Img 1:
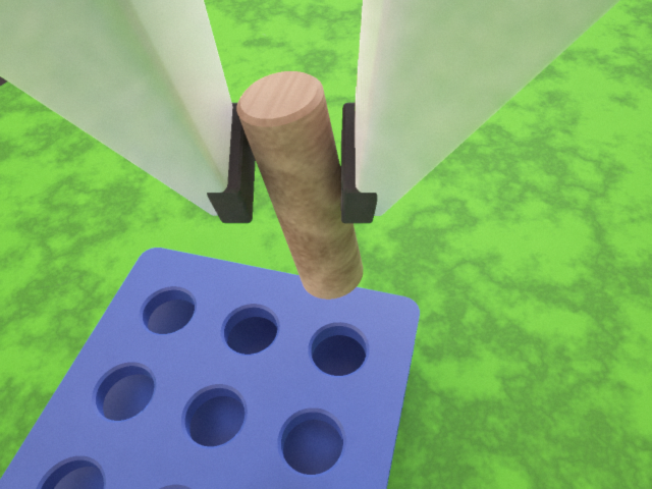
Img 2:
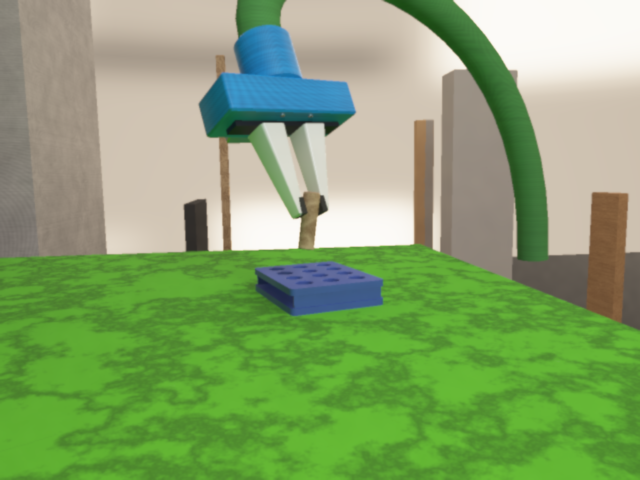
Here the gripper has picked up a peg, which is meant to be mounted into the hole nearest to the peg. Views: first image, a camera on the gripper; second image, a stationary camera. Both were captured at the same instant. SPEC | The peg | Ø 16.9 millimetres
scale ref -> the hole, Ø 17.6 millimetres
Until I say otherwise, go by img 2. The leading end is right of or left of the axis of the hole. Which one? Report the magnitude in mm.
right, 2.6 mm
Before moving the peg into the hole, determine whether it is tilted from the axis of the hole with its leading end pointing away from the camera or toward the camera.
toward
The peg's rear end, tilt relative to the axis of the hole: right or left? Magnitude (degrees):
right, 7°
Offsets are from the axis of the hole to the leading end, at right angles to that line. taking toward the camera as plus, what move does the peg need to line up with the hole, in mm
-2.4 mm
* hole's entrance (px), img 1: (338, 348)
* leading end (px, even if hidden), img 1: (332, 275)
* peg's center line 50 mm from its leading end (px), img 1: (287, 125)
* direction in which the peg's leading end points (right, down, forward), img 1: [0.19, 0.64, 0.75]
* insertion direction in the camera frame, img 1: [0.04, 0.63, 0.77]
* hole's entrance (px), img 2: (303, 282)
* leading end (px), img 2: (305, 249)
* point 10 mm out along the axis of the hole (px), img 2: (303, 272)
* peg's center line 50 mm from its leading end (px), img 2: (311, 199)
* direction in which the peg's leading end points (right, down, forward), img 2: [-0.11, 0.99, 0.04]
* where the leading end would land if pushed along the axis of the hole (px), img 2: (306, 283)
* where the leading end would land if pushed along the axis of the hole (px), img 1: (336, 338)
